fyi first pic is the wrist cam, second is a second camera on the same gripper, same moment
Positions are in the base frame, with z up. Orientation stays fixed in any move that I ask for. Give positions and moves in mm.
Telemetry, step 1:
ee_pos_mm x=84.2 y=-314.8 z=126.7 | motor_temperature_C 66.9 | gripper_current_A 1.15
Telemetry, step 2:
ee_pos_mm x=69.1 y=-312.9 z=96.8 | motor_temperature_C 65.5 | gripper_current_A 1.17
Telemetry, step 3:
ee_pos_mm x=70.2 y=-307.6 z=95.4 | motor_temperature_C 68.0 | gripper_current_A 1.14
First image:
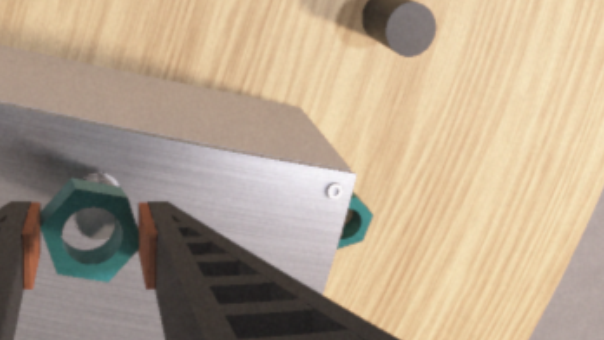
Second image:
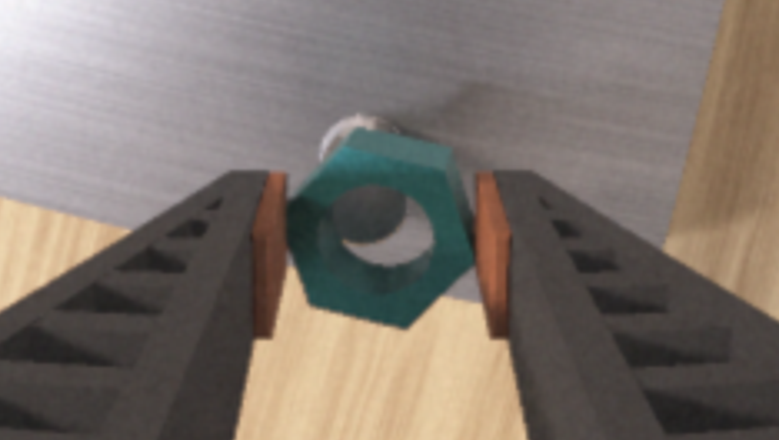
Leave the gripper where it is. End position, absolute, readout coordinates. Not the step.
x=70.2 y=-307.6 z=95.4

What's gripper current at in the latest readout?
1.14 A

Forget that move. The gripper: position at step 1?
x=84.2 y=-314.8 z=126.7
